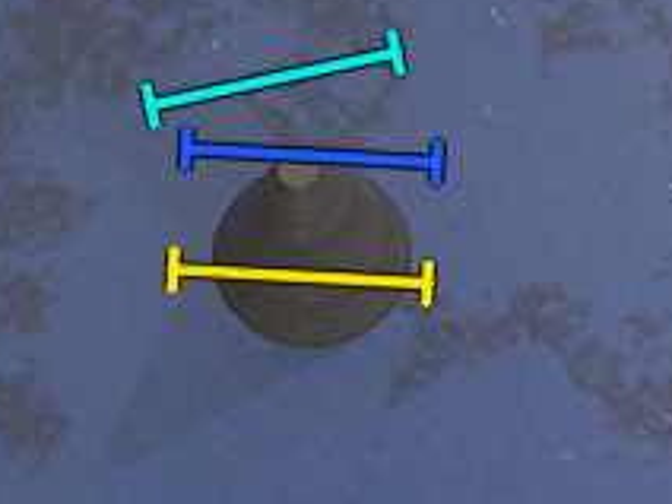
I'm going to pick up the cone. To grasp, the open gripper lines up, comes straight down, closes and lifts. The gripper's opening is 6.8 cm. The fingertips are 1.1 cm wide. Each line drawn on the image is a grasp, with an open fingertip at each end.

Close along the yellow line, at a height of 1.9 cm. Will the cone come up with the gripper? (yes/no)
no
